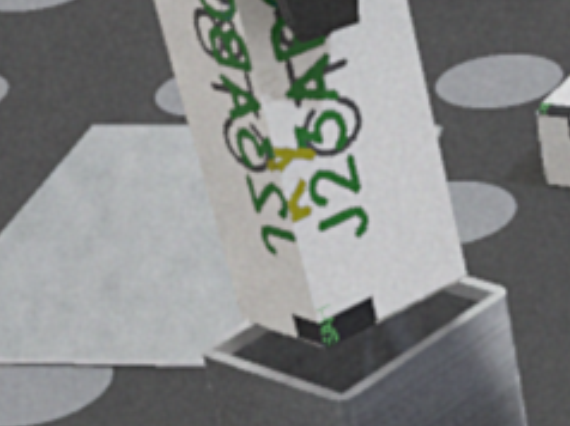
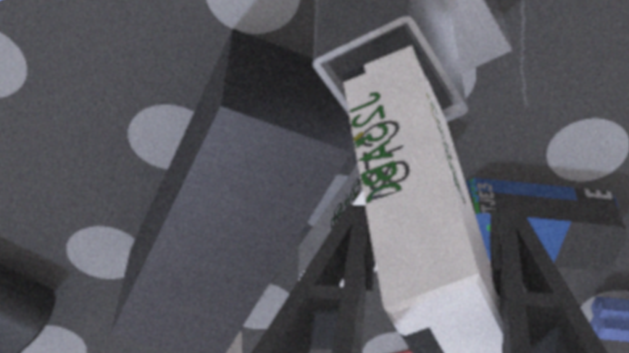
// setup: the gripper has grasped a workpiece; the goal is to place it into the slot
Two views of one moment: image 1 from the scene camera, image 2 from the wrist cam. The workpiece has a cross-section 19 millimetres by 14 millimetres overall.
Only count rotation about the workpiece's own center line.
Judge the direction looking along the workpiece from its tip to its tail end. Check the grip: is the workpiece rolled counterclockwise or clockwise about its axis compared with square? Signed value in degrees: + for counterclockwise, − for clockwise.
-20

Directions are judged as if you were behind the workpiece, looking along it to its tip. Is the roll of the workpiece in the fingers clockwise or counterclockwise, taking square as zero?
counterclockwise

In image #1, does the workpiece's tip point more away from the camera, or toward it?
away

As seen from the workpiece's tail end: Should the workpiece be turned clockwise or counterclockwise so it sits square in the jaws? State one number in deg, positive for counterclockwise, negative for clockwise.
-20
